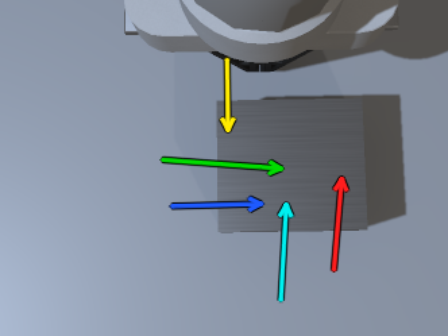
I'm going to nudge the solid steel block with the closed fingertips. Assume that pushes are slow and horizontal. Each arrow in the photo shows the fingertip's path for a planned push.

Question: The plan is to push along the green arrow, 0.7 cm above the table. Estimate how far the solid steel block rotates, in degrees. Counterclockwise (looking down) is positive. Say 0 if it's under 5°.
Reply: 0

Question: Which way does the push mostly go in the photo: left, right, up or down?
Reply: right

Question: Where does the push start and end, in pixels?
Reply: From (162, 159) to (280, 168)
